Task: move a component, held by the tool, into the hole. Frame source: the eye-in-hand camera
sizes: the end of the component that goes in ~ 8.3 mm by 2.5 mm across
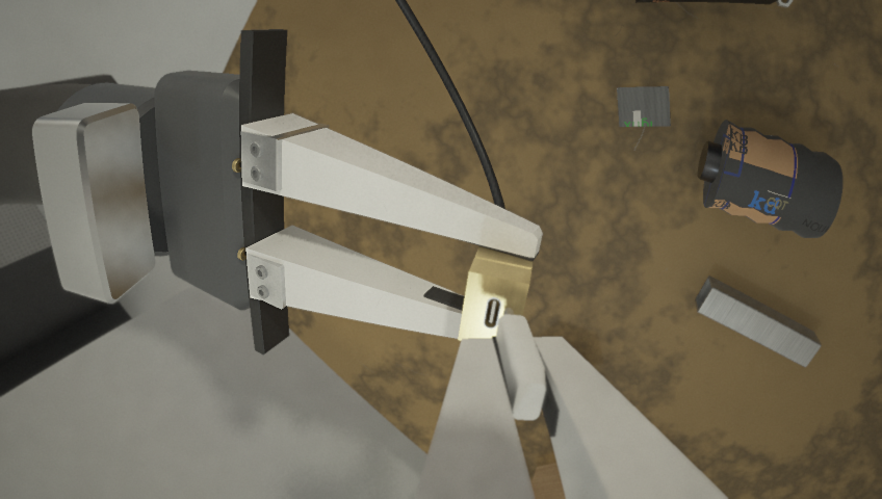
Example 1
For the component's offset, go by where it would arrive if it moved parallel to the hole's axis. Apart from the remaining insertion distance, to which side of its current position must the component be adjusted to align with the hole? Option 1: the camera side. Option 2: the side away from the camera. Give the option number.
1
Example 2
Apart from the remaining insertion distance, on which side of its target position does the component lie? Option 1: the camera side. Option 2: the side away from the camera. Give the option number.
2
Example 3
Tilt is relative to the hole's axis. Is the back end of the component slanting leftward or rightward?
It slants rightward.
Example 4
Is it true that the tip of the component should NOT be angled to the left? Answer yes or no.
yes
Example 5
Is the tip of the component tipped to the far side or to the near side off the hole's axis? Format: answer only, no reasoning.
far side
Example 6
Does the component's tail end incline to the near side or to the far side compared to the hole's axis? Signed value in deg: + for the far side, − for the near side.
-10
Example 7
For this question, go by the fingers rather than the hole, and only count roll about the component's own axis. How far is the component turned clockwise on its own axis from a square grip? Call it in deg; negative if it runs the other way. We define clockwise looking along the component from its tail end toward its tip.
6
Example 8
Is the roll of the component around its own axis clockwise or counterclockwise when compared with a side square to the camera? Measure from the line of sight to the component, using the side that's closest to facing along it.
clockwise
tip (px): (506, 322)
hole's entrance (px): (492, 313)
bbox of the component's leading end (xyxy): [499, 307, 512, 336]
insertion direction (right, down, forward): [0.23, -0.40, 0.88]
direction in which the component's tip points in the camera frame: [0.00, -0.29, 0.96]
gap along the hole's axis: 0.9 mm
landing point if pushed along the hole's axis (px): (506, 320)
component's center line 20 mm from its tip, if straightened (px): (495, 370)
